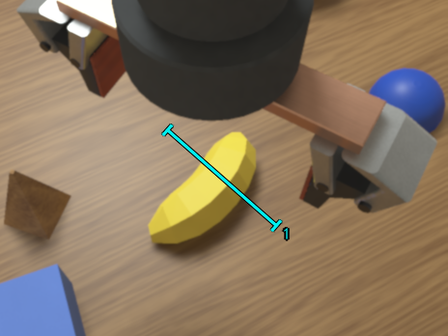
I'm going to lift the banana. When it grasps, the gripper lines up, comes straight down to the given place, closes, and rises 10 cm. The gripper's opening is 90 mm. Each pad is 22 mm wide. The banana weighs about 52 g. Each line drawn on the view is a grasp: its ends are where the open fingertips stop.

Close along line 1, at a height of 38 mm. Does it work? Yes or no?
No
